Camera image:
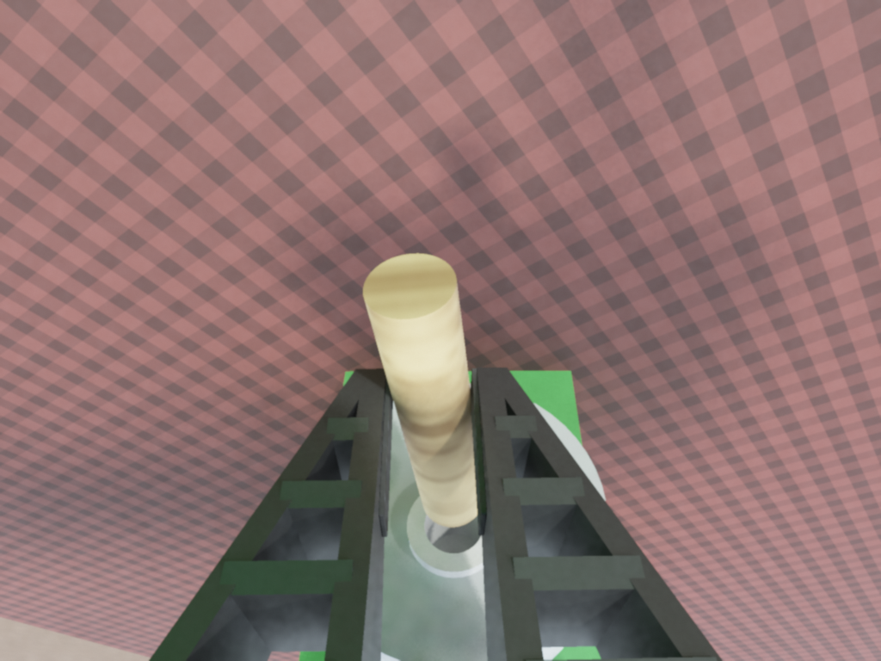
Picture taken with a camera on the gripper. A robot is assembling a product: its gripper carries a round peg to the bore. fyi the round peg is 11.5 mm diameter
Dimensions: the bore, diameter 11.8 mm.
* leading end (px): (452, 497)
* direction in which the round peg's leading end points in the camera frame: [0.11, 0.67, 0.74]
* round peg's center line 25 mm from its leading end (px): (437, 424)
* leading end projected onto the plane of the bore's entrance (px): (453, 521)
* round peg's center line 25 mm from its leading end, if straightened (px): (449, 424)
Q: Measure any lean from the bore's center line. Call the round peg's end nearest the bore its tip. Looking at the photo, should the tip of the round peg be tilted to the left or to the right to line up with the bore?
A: To the left.
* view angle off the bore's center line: 25°
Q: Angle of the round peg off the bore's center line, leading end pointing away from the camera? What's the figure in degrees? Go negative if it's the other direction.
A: 0
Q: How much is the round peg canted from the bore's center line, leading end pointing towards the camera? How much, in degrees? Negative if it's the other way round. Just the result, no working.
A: 0
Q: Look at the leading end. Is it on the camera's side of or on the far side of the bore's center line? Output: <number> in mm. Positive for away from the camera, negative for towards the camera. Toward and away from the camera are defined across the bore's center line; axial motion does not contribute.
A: 1
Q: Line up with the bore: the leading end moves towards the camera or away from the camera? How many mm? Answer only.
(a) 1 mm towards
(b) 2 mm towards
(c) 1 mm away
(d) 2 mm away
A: a
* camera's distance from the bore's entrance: 12.9 cm
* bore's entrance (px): (453, 524)
